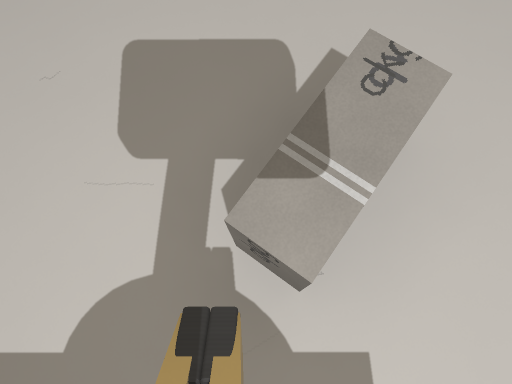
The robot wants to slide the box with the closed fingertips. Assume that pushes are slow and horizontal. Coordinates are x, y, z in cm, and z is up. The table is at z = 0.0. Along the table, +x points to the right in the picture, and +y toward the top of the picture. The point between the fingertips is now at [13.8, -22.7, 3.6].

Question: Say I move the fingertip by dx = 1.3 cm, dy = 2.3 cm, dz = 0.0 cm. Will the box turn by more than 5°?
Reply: No.

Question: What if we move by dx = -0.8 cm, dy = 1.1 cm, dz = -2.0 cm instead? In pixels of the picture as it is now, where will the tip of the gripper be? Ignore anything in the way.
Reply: [196, 290]
